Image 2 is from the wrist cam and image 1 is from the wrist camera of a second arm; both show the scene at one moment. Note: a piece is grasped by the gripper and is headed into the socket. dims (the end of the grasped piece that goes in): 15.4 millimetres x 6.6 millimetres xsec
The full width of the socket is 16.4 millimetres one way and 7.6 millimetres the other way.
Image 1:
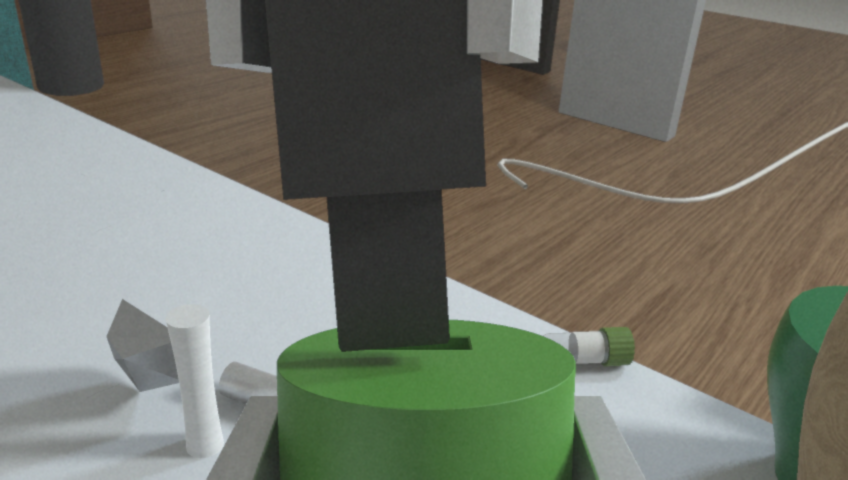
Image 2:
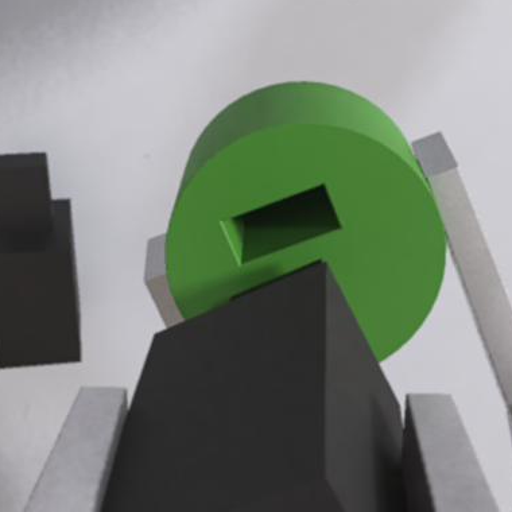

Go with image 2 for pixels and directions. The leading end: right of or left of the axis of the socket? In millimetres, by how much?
right, 0.4 mm
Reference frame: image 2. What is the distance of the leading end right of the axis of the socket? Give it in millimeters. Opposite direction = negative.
0.4
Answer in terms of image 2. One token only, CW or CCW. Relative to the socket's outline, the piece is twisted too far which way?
CCW
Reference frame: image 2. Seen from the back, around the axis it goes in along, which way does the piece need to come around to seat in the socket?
Clockwise
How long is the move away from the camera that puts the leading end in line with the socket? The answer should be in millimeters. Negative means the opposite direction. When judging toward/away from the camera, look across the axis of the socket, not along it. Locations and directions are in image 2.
-10.1
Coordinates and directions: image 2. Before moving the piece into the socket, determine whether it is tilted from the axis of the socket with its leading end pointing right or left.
right
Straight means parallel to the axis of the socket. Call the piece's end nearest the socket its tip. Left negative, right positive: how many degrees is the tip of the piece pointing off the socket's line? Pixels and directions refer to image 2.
3°
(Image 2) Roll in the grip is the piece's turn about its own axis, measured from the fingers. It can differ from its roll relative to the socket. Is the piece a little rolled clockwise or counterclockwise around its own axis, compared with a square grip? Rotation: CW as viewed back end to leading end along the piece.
counterclockwise
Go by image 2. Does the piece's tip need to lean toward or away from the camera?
It needs to lean away from the camera.
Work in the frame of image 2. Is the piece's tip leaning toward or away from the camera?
It's leaning toward the camera.
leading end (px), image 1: x=393, y=341
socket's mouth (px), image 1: x=416, y=342
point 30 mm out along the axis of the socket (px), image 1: x=416, y=147
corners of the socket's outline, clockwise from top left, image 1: x=366, y=335, x=467, y=335, x=470, y=349, x=362, y=349
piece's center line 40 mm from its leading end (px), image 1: x=374, y=51
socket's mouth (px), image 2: x=281, y=225
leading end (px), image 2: x=285, y=294
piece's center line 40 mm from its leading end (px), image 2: x=270, y=450
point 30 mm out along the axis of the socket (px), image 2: x=282, y=311
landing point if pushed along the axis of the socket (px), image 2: x=284, y=286
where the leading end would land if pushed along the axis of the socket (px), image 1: x=394, y=361
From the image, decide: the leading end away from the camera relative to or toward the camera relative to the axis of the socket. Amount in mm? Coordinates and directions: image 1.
toward, 9.5 mm
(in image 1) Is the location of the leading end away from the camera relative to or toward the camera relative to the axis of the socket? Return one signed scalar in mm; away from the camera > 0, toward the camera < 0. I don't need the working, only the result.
-9.5
